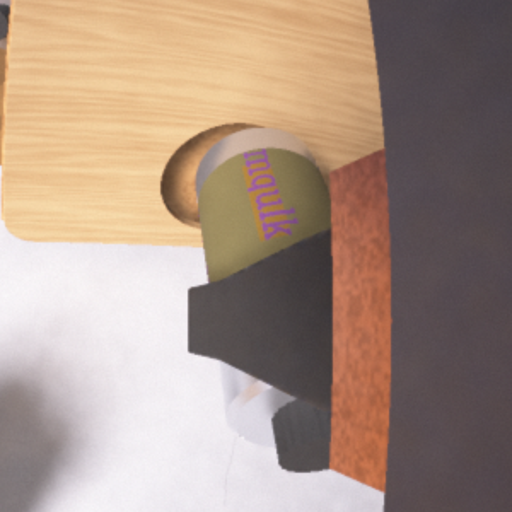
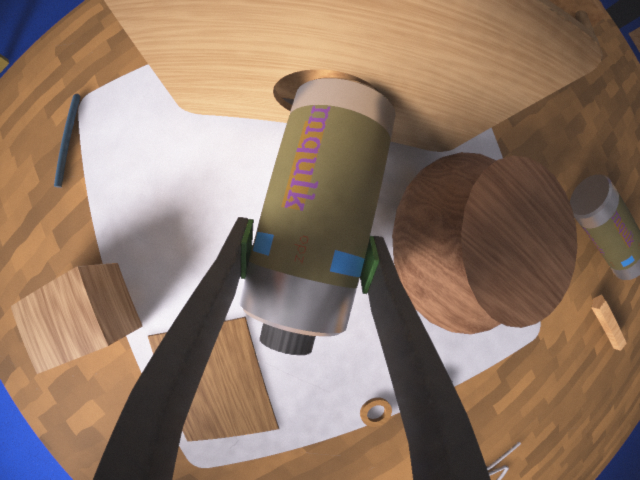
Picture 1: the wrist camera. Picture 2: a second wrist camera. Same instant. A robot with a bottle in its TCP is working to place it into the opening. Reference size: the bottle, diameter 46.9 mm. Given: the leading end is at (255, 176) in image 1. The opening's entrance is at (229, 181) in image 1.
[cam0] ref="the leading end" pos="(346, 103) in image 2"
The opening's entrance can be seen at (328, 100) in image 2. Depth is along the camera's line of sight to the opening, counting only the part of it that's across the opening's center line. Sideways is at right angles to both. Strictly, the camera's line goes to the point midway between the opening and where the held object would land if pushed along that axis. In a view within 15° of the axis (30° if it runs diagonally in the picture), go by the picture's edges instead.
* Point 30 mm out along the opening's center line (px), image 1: (249, 234)
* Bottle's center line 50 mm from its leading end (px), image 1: (281, 272)
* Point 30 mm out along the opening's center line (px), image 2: (320, 156)
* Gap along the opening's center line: 4 mm
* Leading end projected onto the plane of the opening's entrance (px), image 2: (346, 97)
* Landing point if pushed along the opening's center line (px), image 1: (253, 170)
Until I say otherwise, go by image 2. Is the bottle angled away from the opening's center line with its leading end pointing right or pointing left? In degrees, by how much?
Right, 6°
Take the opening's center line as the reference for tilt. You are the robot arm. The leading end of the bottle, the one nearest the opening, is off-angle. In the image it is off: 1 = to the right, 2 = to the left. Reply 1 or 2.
1
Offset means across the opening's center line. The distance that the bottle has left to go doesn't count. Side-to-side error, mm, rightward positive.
9 mm
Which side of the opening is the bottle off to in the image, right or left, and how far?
Right, 9 mm
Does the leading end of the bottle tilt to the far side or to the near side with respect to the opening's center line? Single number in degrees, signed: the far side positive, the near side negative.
1
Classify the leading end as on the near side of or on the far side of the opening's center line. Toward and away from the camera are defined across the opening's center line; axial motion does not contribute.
Near side
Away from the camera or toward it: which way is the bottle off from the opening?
toward
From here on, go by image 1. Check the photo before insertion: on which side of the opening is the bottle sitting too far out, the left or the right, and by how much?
The right, 10 mm
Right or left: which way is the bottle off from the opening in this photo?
It's off to the right.
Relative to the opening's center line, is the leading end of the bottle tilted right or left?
Right
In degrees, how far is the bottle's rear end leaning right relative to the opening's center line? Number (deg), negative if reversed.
-5
